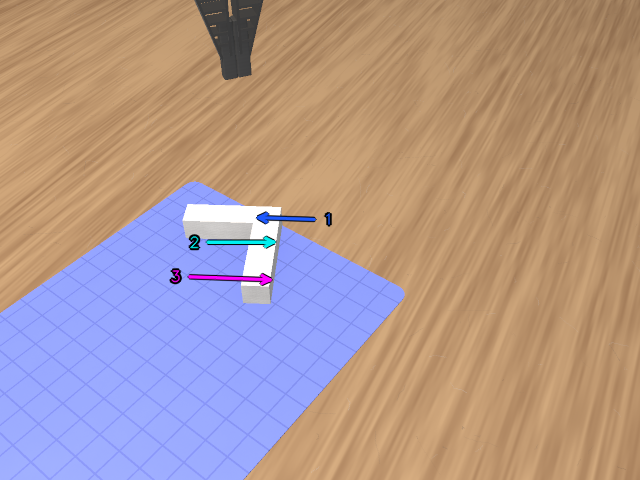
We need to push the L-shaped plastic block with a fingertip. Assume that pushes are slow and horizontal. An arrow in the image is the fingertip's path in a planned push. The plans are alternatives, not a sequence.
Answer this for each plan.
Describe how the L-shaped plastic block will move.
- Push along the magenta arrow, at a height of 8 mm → It slides, and turns counterclockwise by about 25° (seen from above).
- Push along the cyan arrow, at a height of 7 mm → It slides along with almost no turn.
